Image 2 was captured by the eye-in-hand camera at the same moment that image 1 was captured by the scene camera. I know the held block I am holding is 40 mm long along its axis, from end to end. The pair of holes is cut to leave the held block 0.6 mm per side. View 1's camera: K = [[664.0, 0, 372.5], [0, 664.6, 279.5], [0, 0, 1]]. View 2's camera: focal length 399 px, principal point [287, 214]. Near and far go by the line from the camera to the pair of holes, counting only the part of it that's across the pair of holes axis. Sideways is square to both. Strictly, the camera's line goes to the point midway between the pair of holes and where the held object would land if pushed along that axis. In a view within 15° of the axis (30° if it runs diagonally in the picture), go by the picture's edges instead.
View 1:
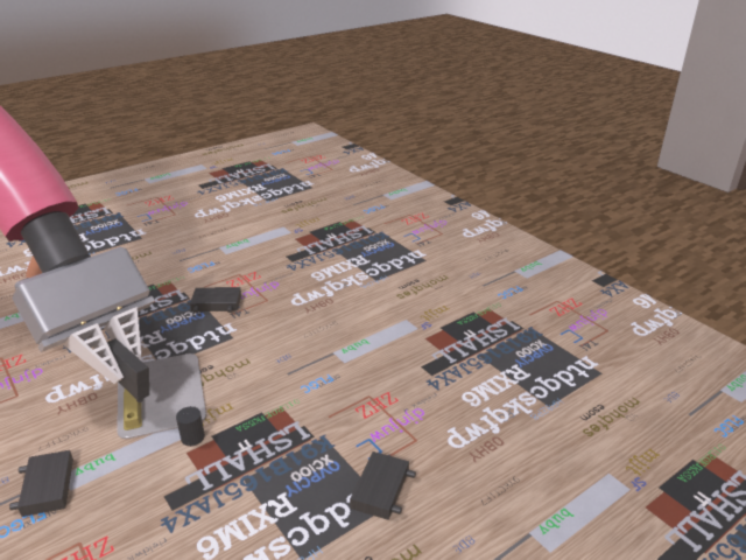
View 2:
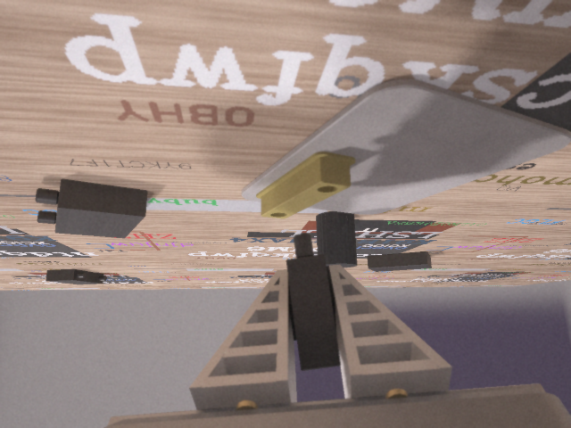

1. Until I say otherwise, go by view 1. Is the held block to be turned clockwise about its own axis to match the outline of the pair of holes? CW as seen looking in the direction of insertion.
yes
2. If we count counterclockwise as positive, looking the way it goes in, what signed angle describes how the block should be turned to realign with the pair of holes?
-31°
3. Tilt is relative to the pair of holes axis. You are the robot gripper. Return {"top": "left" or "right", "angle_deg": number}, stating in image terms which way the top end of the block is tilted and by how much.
{"top": "right", "angle_deg": 8}
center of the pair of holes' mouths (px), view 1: [130, 401]
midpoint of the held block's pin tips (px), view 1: [128, 389]
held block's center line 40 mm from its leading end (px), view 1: [126, 355]
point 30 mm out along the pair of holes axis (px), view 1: [124, 376]
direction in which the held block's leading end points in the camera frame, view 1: [-0.14, 0.84, 0.52]
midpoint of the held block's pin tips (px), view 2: [302, 240]
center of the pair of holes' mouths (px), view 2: [300, 203]
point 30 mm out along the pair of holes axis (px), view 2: [302, 283]
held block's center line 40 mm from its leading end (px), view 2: [318, 351]
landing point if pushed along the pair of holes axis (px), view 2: [301, 203]
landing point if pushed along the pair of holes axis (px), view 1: [131, 401]
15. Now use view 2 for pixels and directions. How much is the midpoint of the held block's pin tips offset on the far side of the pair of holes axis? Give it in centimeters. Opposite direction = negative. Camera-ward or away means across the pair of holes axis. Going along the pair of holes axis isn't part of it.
0.0
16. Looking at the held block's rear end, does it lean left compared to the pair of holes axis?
no
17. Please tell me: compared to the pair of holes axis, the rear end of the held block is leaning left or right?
right
